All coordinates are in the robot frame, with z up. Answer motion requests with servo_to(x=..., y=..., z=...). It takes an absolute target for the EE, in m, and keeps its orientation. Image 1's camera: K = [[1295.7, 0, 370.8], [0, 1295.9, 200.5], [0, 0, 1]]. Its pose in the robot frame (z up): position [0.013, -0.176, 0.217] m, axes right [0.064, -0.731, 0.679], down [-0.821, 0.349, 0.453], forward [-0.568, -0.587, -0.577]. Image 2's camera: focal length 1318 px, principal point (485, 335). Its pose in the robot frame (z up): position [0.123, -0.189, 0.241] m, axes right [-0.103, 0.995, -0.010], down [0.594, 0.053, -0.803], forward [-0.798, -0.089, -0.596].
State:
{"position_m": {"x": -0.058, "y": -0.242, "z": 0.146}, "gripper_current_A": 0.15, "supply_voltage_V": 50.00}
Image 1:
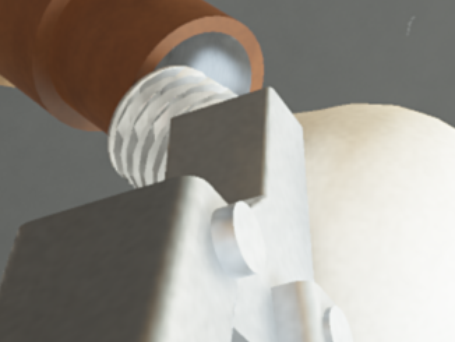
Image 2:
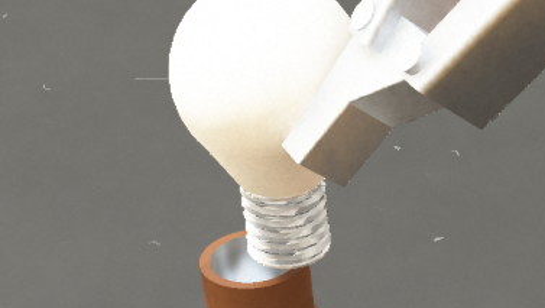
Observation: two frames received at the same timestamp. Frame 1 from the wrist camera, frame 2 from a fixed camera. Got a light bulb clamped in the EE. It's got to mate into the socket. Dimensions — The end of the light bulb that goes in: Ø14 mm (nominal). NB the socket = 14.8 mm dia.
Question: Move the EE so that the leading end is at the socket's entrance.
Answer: servo_to(x=-0.058, y=-0.248, z=0.144)
